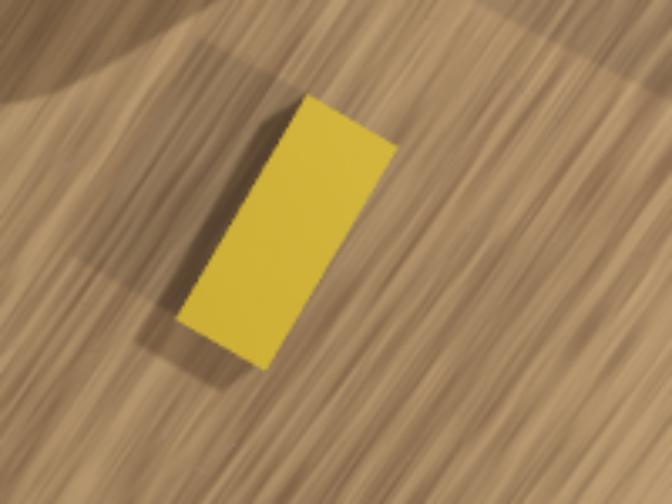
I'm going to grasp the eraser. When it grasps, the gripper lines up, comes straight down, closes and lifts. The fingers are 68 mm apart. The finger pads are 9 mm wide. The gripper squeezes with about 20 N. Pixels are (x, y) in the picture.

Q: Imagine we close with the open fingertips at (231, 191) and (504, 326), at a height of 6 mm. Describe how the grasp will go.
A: It's held firmly, and lifts cleanly.
